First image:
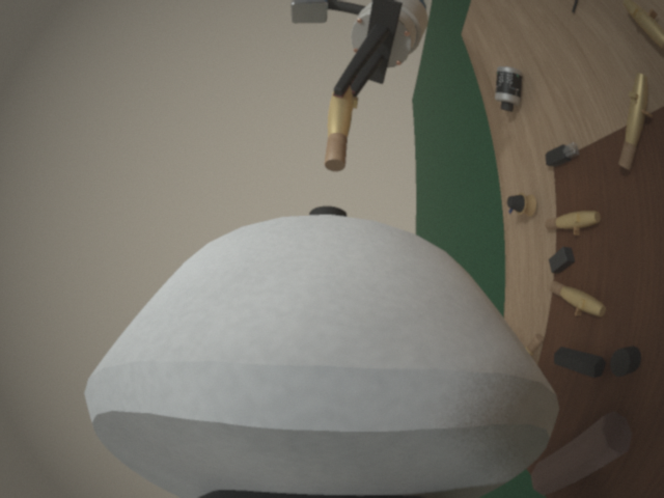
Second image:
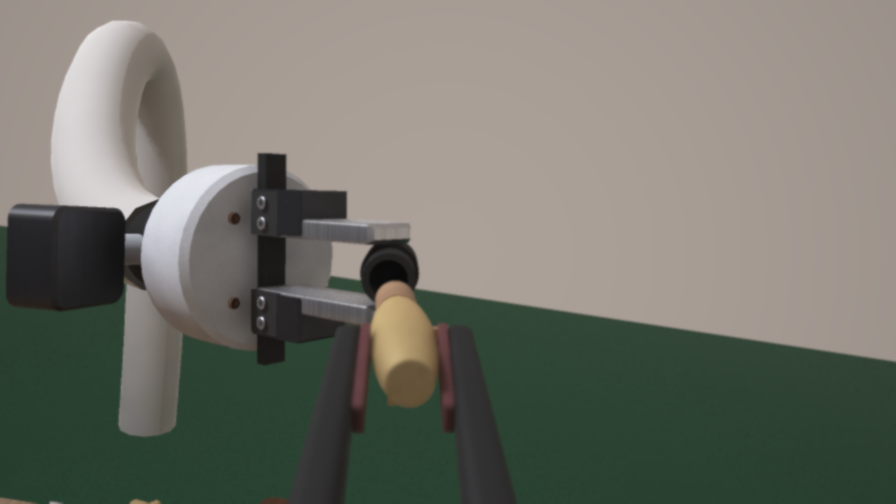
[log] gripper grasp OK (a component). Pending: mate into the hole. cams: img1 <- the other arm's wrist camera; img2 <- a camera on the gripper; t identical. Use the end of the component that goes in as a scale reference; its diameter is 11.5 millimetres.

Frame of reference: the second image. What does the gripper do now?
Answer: Swing the component's tail end 3° to the left and 3° toward the top of the picture, pivoting on its tip. Move the component 0.26 cm to the left and 0.26 cm toward the top of the picture. Then slide it straight in.
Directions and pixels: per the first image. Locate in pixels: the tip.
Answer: [334, 165]
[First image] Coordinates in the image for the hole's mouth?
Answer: [328, 214]
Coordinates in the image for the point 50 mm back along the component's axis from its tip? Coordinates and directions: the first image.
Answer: [340, 107]
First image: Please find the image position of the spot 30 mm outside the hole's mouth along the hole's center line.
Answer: [330, 162]
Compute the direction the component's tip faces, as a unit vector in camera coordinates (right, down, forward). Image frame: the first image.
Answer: [-0.08, 0.93, -0.34]
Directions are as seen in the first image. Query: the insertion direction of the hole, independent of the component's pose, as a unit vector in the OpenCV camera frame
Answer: [-0.03, 0.95, -0.30]
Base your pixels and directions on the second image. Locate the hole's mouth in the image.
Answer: [388, 279]
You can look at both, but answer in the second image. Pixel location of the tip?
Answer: [395, 300]
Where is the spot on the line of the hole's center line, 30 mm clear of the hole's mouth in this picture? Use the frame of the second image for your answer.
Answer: [386, 291]
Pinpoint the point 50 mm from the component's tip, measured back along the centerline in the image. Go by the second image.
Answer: [403, 345]
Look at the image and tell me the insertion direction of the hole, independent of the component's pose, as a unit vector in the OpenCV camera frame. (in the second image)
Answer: [-0.06, -0.08, 0.99]
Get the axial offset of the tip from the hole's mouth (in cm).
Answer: 3.02 cm
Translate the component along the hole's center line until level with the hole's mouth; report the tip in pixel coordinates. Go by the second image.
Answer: [396, 286]
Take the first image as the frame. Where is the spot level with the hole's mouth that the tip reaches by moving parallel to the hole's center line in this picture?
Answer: [333, 216]
